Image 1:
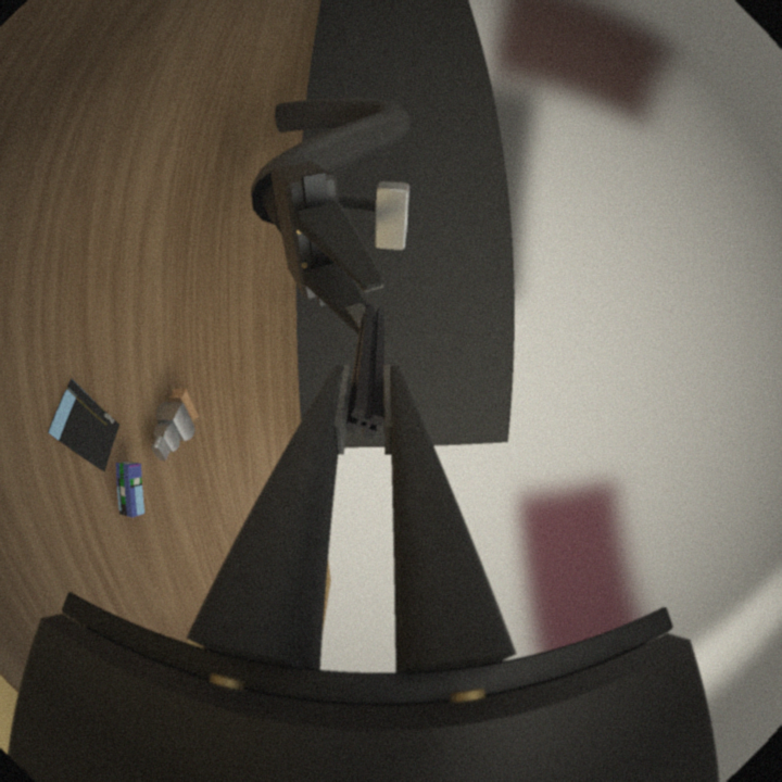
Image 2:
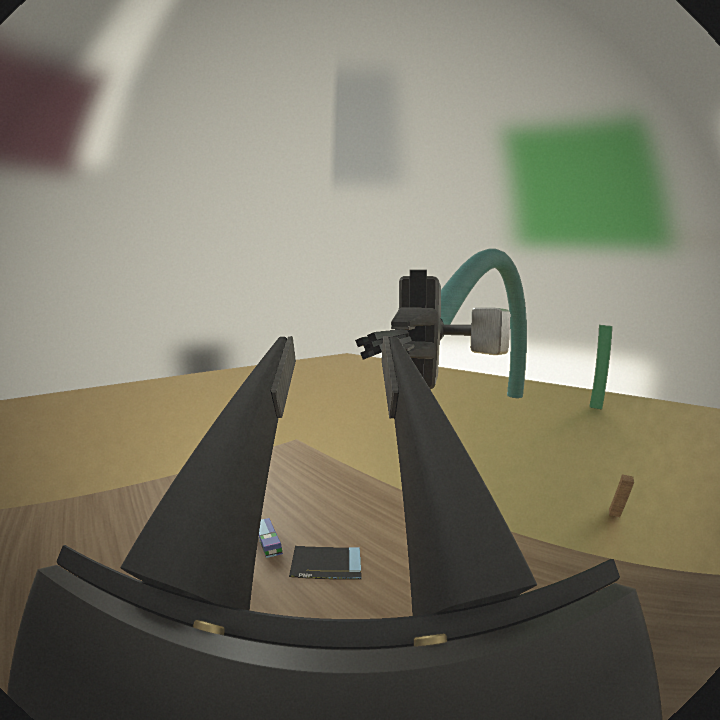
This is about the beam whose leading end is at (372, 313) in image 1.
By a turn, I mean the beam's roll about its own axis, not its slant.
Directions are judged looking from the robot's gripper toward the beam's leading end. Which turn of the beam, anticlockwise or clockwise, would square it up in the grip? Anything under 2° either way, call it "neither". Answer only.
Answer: Anticlockwise
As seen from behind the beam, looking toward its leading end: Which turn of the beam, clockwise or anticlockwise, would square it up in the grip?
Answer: Anticlockwise
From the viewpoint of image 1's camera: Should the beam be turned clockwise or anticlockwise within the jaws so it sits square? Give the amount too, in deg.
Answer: Anticlockwise, 24°
